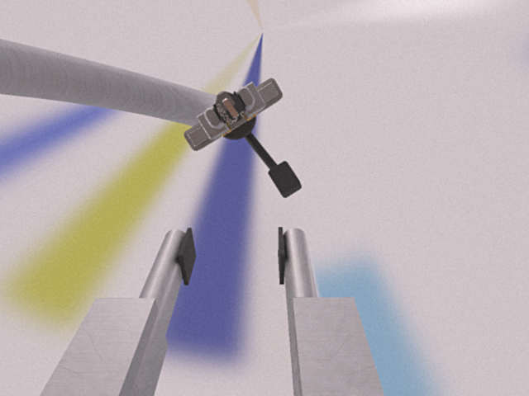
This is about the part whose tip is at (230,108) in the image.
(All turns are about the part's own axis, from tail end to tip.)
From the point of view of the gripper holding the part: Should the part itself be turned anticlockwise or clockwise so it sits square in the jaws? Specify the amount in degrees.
Anticlockwise, 4°
